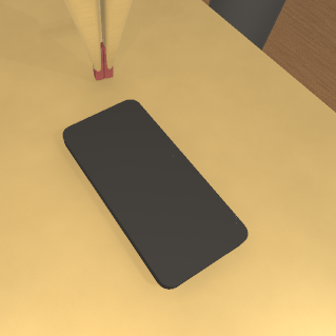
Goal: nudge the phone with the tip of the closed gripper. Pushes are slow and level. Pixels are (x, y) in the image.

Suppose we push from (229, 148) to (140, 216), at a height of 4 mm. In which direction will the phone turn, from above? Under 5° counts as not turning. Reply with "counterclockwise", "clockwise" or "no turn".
clockwise
